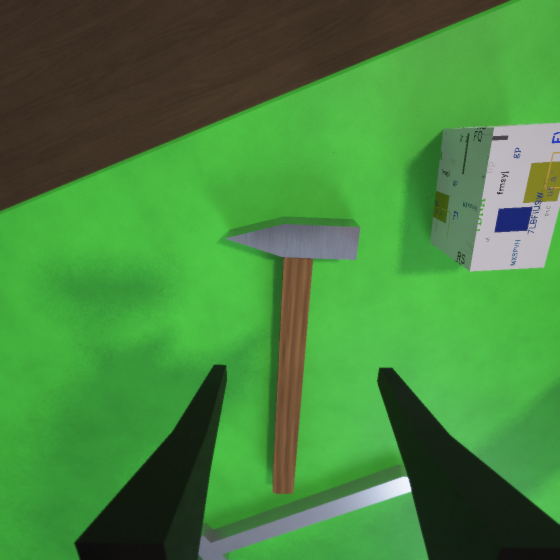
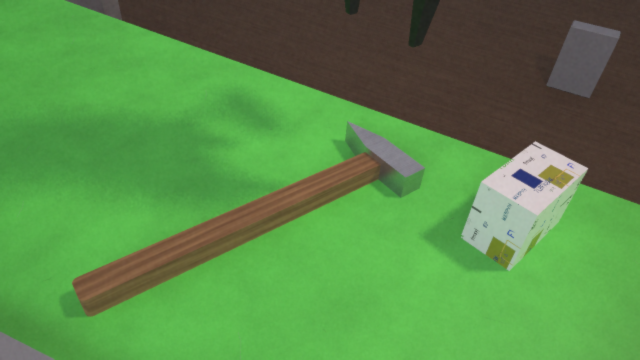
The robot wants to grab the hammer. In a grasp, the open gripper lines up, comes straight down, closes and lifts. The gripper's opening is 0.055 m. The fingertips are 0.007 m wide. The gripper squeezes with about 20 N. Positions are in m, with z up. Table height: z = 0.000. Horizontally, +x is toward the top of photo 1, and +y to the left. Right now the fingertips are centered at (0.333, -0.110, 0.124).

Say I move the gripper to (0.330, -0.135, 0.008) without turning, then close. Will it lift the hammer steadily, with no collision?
No.
